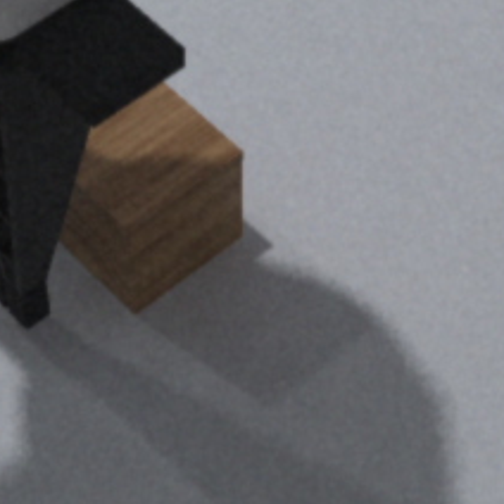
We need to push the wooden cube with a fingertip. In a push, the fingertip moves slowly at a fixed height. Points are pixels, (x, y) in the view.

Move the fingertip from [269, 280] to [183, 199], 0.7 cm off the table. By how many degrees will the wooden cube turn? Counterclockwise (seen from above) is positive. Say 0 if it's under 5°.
29
